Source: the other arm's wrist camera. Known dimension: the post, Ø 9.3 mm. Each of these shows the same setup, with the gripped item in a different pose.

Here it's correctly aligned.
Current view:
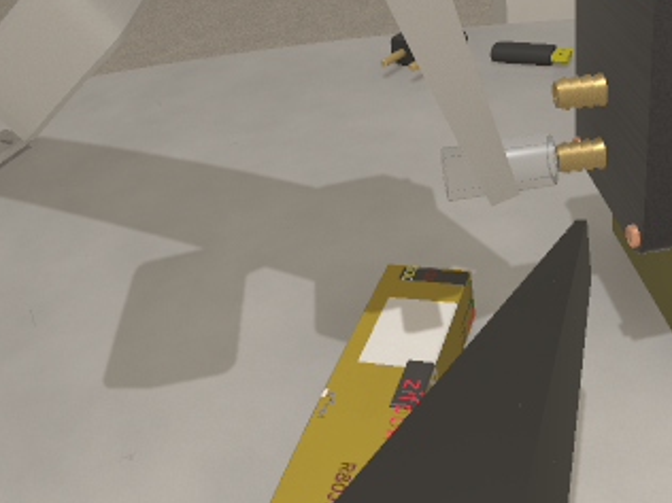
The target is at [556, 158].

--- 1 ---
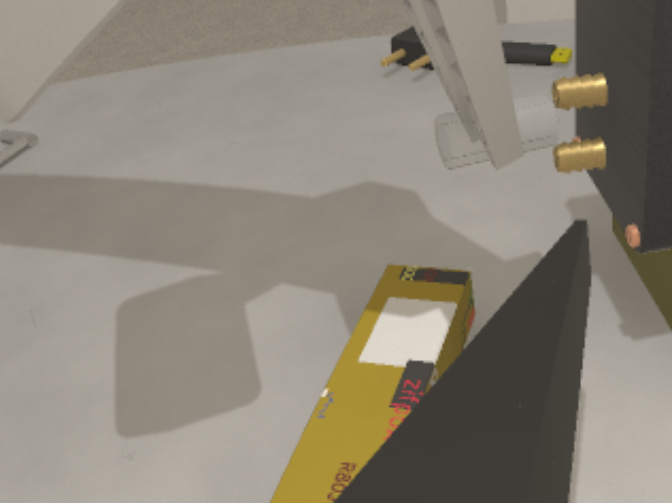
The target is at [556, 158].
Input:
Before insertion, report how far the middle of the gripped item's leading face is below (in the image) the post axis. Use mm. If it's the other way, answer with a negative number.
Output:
-11.2

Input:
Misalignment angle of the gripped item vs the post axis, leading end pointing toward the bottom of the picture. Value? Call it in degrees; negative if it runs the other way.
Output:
-4

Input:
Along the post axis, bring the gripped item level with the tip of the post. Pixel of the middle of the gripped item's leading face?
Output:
[552, 119]

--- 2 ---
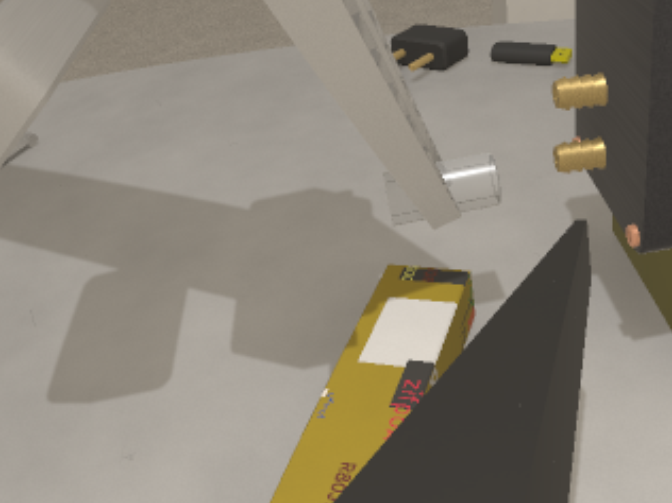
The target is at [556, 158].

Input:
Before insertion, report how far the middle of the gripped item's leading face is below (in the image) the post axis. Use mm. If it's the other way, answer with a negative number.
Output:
3.1

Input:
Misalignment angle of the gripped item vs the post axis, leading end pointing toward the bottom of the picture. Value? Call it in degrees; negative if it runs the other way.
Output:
-2

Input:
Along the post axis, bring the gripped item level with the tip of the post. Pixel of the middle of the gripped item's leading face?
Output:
[556, 169]

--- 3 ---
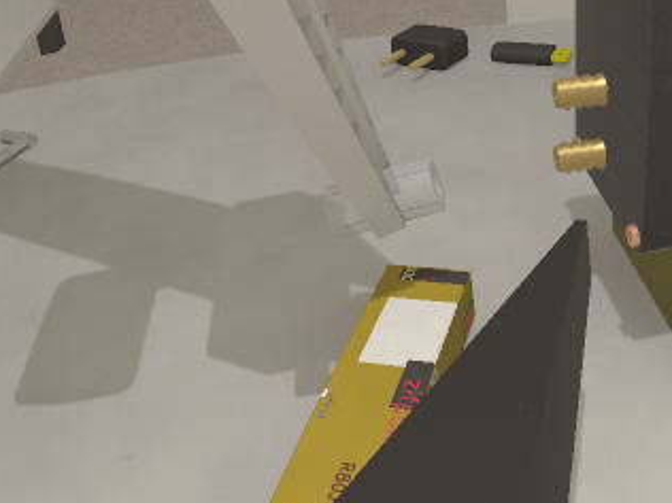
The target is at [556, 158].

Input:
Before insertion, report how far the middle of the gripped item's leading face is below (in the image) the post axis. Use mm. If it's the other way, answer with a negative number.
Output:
2.3

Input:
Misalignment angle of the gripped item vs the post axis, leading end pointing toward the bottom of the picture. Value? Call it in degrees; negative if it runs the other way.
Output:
-6

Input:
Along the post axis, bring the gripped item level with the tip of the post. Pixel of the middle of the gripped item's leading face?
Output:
[559, 166]

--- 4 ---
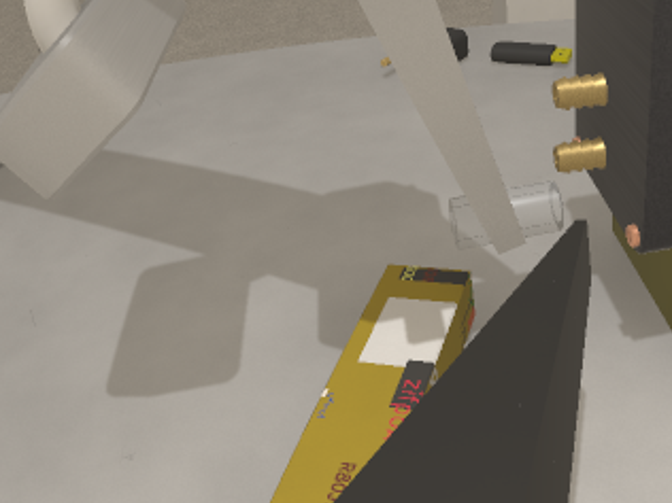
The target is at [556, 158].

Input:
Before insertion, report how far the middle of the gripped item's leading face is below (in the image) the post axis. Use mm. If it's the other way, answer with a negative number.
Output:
13.4

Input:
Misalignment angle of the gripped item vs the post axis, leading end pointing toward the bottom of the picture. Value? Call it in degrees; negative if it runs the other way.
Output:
-1

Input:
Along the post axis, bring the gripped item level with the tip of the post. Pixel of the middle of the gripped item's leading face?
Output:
[558, 205]

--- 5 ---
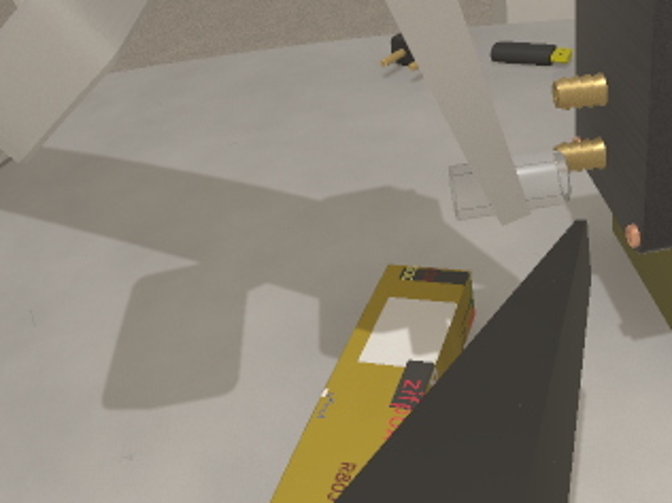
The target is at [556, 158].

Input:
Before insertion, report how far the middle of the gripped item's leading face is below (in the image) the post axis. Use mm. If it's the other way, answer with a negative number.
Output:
5.3

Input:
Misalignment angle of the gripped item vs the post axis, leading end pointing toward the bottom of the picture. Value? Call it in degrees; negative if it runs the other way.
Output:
0

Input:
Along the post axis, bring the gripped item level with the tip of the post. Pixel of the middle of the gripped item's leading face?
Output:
[564, 177]

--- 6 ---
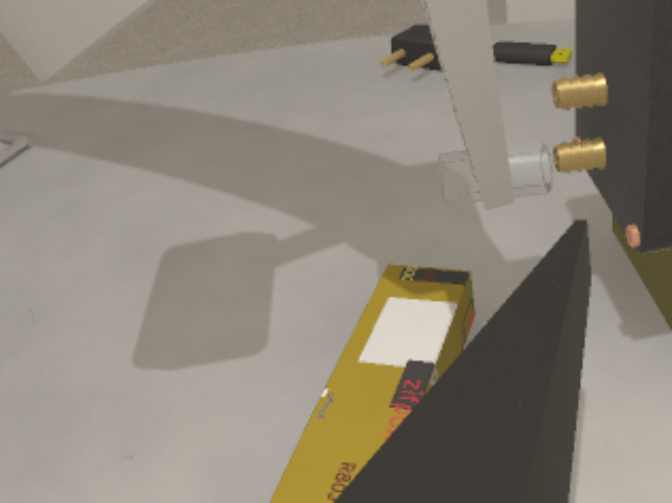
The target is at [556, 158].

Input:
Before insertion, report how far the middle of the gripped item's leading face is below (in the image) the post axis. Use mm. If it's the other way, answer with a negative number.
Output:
2.2

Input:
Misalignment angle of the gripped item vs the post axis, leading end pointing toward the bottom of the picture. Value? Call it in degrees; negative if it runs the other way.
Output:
2

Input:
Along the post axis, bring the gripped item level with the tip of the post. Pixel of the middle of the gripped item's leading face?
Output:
[553, 167]

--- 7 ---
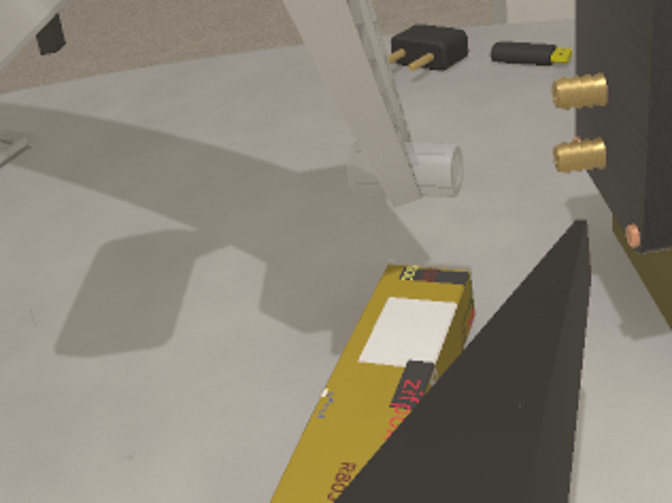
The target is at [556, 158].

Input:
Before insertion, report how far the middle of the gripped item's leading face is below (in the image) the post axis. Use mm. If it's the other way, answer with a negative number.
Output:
-0.6

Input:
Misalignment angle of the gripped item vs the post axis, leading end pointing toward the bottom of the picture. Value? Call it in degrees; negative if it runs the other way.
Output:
10

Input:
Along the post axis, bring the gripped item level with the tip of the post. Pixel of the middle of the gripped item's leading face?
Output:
[552, 157]
